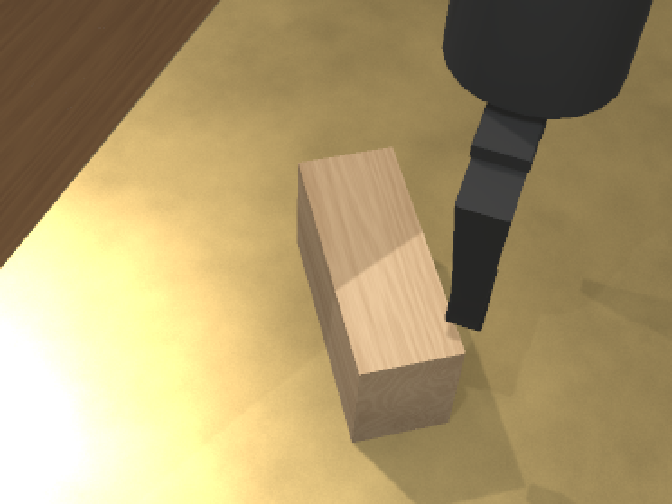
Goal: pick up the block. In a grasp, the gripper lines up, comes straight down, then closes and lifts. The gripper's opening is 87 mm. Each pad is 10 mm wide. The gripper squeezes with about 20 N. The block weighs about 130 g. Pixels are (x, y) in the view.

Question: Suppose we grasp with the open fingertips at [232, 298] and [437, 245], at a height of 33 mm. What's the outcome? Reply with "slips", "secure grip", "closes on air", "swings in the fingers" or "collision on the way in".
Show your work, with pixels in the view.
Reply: Way in: clear.
The fingers overlap it by 22 mm from their tips.
Width at the pads: 39 mm
Once gripped, the pads press on it head-on.
Weight: about 130 g
Center of mass: [372, 291], 10 mm horizontally from the middle of where it's gripped
The pads can hold that.
Answer: secure grip
